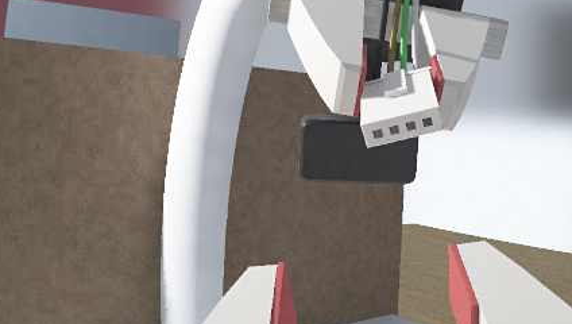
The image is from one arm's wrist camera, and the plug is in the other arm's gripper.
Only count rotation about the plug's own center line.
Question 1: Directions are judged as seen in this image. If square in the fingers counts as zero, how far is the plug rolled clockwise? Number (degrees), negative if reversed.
-24.5
